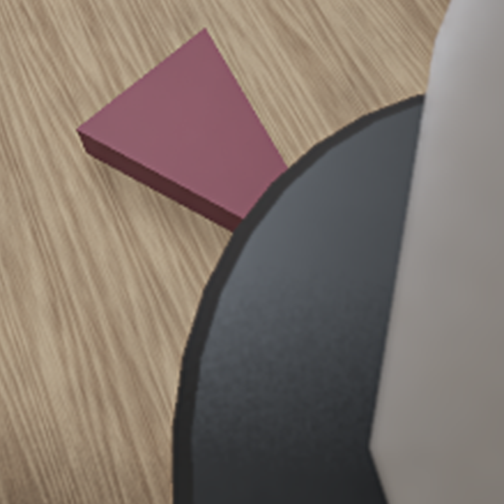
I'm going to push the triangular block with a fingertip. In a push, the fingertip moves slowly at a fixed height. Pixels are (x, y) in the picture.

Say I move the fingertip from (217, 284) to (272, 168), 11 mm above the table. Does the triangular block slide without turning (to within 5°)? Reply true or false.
false

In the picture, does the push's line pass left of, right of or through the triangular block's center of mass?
Right of it

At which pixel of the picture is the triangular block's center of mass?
(206, 149)
